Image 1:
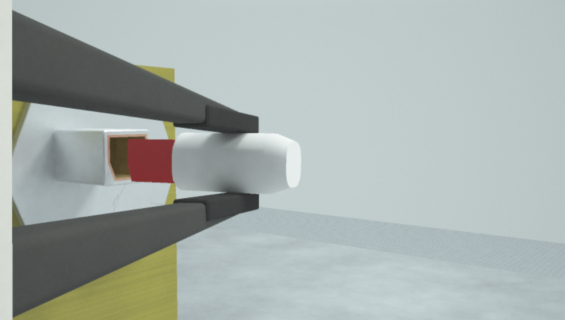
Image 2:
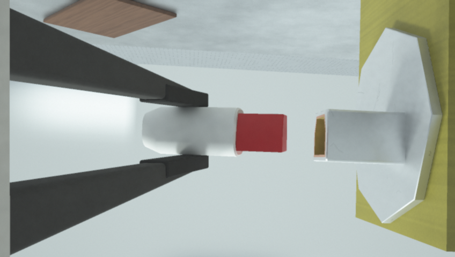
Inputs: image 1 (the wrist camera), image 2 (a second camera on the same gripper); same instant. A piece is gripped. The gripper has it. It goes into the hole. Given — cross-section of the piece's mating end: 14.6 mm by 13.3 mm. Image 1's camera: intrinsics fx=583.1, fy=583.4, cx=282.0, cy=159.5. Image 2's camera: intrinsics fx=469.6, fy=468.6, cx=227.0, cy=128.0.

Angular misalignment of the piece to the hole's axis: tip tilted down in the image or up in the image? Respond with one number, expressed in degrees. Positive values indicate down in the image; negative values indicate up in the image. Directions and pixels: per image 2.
-1

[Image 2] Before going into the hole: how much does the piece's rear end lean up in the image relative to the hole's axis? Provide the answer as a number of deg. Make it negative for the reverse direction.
-1

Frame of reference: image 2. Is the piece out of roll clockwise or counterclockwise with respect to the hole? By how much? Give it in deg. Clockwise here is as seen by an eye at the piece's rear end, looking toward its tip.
clockwise, 3 degrees

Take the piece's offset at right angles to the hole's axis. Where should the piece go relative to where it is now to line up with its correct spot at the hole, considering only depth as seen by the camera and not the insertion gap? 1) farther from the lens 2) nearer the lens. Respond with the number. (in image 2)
1

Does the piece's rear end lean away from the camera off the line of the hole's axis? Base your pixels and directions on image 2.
yes
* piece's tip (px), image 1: (140, 160)
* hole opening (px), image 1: (128, 157)
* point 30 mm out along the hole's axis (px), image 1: (190, 160)
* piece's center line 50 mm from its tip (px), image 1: (287, 164)
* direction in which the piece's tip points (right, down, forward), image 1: [-0.94, -0.02, 0.34]
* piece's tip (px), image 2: (285, 133)
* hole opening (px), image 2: (319, 136)
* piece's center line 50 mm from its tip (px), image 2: (153, 129)
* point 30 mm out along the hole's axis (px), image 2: (239, 132)
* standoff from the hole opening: 0.0144 m
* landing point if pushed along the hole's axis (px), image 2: (324, 135)
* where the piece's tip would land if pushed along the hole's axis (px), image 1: (112, 158)

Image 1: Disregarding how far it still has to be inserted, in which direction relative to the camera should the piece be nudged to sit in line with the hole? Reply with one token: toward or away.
away

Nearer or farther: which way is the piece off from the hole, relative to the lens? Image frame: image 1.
Nearer
